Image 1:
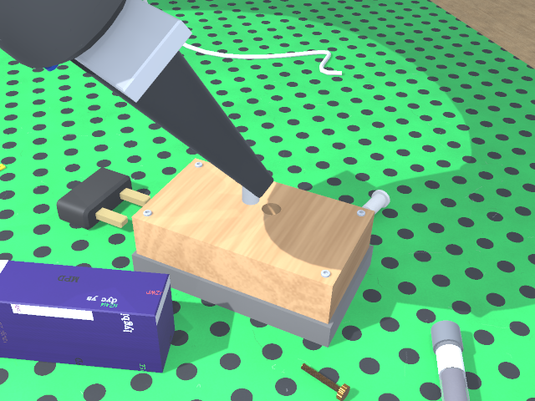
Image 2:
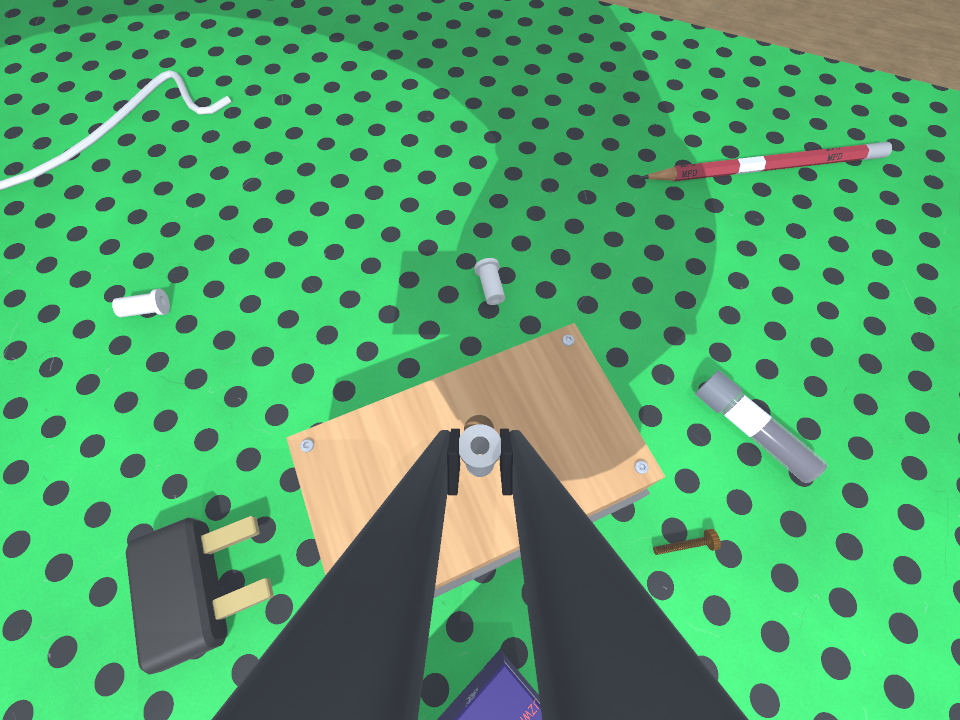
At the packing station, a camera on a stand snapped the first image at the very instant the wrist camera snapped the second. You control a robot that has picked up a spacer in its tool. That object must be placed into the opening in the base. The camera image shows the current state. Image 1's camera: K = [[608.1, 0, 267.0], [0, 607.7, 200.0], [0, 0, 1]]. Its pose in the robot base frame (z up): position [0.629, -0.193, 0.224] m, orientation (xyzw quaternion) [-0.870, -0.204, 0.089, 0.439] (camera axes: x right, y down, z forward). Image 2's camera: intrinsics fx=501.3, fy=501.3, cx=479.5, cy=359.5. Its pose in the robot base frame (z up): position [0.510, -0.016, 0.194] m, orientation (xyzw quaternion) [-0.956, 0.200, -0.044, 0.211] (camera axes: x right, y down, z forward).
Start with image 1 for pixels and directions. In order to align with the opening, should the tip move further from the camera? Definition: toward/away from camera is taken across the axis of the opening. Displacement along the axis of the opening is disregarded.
yes
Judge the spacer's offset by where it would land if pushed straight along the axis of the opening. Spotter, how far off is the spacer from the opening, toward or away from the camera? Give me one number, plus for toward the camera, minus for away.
+9.3 mm
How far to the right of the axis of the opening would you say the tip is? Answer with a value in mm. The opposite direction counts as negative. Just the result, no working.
-10.2
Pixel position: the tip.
[250, 199]
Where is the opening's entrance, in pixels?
[271, 208]
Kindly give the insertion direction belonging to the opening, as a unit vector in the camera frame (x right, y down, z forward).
[-0.02, 0.80, 0.60]
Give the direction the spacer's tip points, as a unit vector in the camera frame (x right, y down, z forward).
[-0.02, 0.80, 0.60]
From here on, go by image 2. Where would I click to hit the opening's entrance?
[479, 429]
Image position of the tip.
[479, 462]
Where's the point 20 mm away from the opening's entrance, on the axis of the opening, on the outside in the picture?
[478, 408]
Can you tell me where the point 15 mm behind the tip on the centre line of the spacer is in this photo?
[479, 449]
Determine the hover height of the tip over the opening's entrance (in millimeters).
12.4 mm
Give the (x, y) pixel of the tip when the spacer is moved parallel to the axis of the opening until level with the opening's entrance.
[479, 471]
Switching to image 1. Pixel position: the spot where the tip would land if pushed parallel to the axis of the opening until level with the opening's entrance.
[250, 219]
